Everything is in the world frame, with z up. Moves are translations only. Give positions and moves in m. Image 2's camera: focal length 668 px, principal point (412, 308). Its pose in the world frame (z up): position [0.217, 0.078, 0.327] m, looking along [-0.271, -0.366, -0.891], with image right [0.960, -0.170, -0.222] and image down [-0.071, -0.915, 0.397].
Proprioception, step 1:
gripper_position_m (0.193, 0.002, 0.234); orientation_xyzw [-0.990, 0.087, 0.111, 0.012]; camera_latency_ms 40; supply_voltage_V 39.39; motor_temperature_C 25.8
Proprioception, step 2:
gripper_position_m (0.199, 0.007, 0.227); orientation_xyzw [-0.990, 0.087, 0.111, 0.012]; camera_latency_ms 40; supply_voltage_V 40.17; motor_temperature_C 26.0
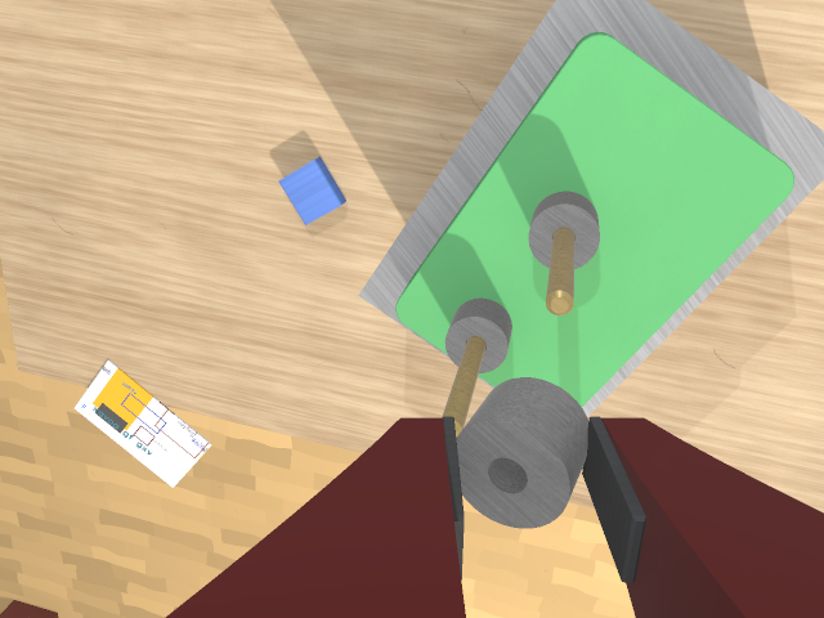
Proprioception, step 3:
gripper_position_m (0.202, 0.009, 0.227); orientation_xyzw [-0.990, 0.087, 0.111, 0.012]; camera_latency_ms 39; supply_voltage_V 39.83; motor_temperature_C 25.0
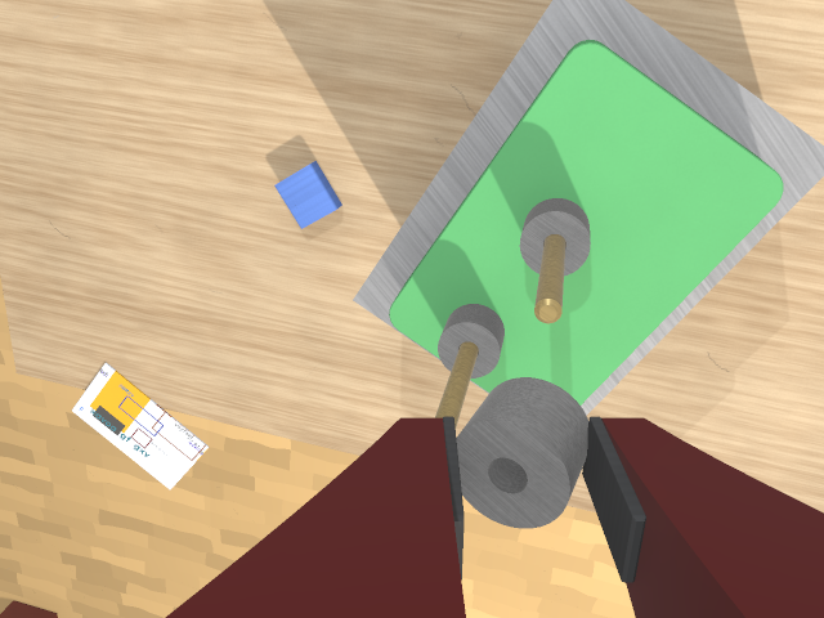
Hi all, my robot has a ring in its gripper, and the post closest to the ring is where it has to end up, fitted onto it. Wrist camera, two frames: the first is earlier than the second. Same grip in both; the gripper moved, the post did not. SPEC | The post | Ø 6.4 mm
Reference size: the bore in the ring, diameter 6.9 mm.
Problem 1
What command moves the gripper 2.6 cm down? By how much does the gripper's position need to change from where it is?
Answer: (0.000, 0.000, -0.026)
